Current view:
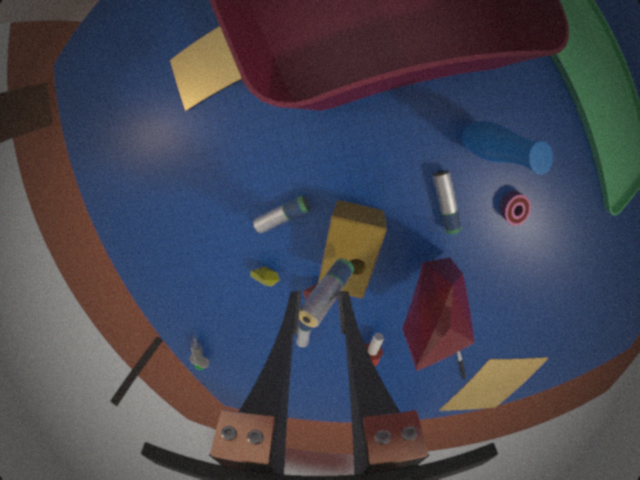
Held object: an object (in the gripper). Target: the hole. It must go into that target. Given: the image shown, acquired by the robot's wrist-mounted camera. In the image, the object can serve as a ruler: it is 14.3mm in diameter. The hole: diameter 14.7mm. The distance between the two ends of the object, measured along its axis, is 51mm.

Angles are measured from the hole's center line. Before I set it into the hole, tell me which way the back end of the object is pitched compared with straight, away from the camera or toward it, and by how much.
Away from the camera by 9°

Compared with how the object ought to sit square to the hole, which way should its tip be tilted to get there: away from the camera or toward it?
Away from the camera

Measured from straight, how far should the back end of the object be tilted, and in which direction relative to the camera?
9°, toward the camera

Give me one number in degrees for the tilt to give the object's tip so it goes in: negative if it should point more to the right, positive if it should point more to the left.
+19°

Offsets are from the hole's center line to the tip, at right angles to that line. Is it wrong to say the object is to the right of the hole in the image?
Yes

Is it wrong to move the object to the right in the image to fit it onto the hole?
No

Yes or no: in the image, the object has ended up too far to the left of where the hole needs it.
Yes

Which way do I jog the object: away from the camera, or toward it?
away

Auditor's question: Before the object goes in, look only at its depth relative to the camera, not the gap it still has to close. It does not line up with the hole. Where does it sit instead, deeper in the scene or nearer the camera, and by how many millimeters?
Nearer the camera, 7.9 mm

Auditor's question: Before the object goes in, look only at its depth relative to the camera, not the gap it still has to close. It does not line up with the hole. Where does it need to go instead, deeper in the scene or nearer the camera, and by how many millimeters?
Deeper in the scene, 7.9 mm
